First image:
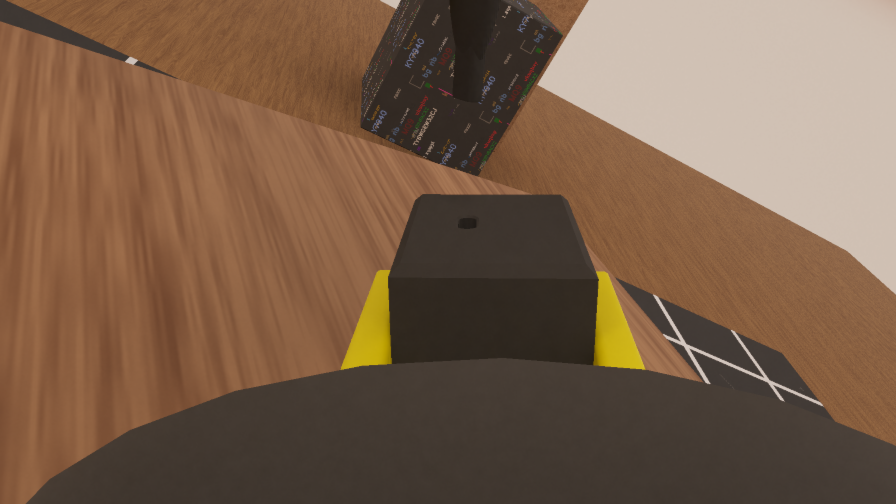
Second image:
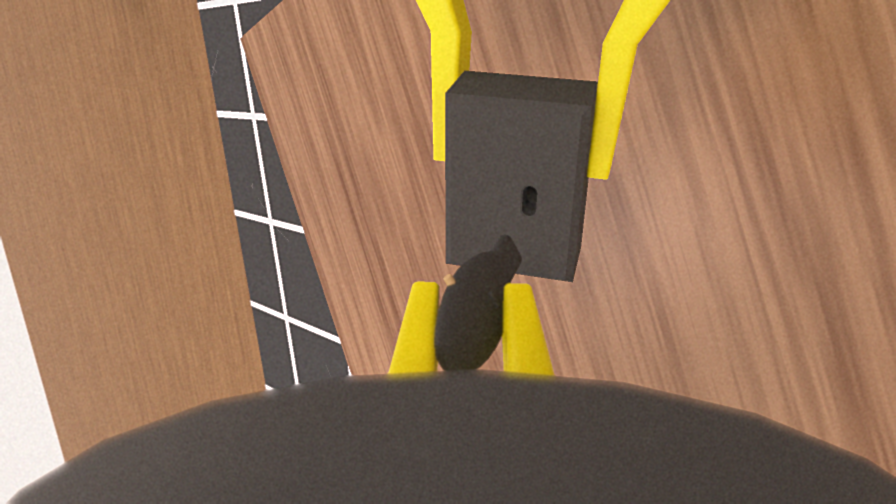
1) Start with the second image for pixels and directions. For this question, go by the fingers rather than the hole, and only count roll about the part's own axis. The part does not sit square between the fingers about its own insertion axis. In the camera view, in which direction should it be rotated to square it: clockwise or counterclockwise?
Clockwise
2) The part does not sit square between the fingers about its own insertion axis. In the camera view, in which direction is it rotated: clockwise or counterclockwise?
Counterclockwise
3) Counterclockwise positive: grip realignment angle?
-31°
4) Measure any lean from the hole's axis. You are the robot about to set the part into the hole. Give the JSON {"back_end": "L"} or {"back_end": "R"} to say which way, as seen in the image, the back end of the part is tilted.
{"back_end": "L"}
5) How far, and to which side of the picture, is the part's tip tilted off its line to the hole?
4° to the right
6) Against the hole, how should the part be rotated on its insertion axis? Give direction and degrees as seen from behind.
Clockwise 31°
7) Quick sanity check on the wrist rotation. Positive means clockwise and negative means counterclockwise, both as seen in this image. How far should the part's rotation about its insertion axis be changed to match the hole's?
31°
